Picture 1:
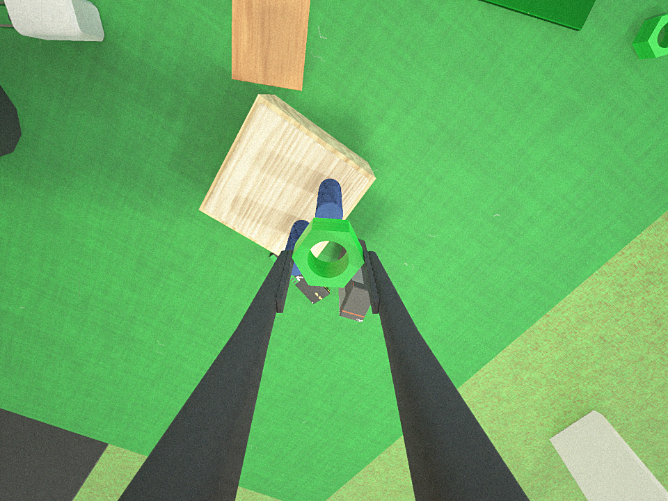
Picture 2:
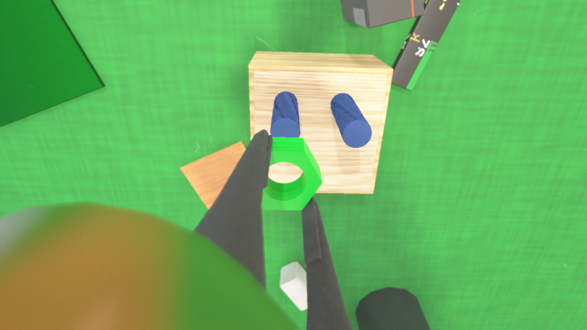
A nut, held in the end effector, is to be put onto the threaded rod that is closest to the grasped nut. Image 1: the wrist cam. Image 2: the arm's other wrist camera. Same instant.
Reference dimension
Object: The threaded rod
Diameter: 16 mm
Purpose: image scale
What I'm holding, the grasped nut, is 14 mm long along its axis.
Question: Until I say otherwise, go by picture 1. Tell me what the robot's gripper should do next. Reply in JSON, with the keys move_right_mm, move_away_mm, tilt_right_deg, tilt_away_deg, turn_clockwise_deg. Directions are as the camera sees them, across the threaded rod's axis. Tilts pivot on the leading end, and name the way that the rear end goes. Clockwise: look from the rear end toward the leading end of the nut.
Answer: {"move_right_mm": -0.4, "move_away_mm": 0.0, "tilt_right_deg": 1, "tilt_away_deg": 0, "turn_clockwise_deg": 0}
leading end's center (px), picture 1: (328, 245)
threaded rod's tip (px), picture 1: (329, 216)
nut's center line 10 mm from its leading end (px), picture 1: (328, 255)
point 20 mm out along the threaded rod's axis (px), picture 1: (328, 230)
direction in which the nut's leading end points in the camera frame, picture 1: [0.01, -0.44, 0.90]
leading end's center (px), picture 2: (284, 165)
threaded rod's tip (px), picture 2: (285, 133)
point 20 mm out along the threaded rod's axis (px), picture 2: (284, 148)
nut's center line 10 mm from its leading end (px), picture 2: (283, 177)
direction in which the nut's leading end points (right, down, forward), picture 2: [-0.02, -0.46, 0.89]
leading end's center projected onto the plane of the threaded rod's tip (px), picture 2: (284, 132)
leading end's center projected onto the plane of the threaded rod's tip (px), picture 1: (329, 215)
